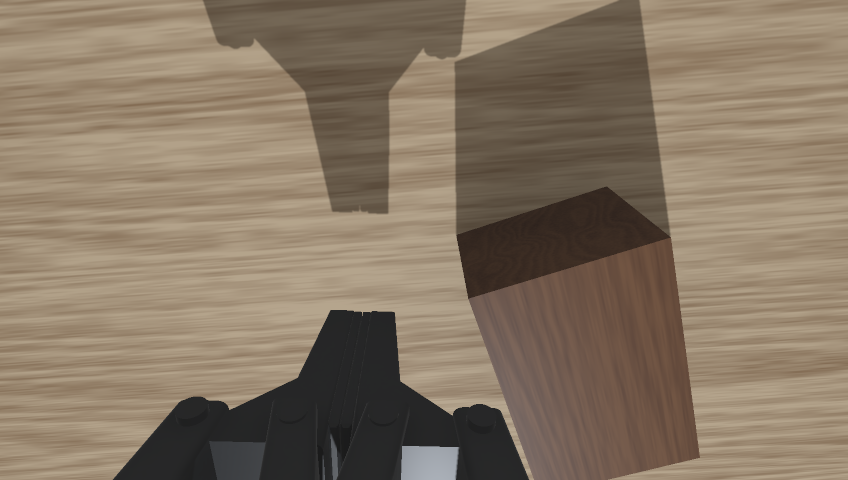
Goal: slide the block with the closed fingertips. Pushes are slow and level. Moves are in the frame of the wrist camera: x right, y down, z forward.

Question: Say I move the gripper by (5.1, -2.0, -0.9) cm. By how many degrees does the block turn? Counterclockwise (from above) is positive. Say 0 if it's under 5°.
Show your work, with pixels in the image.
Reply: The push goes from (363, 347) to (599, 260).
In the image, it goes mostly right.
The center of mass is at (573, 341). Projected to the push's height, it's at (585, 366).
The push's line passes above the center of mass.
Pushing right, above the center of mass, turns it clockwise.
Answer: -50
